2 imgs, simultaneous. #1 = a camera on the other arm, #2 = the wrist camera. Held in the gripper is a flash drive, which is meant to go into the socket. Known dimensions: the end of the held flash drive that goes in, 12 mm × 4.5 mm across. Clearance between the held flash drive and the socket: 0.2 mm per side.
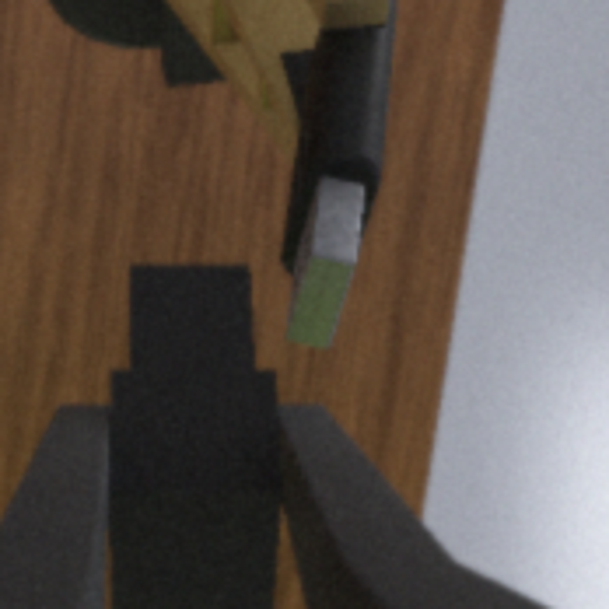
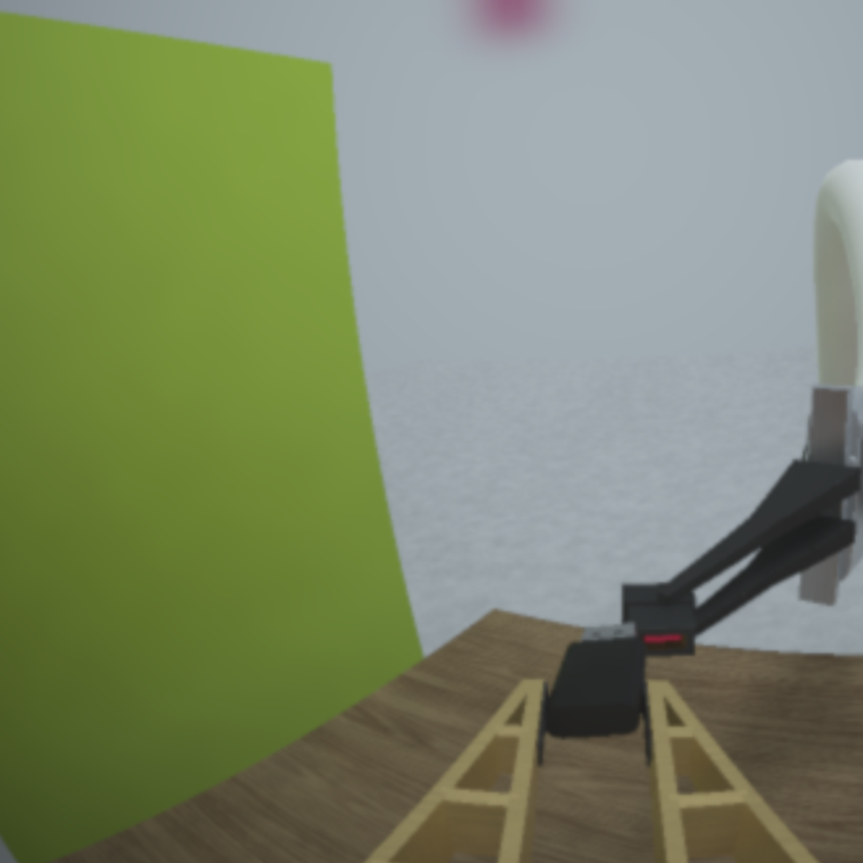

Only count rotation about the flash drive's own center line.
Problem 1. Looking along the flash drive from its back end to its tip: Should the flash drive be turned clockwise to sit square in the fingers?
Yes
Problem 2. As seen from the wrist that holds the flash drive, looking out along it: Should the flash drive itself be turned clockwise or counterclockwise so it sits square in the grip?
Clockwise
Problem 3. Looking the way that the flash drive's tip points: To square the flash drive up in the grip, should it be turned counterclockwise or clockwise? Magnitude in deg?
9° clockwise
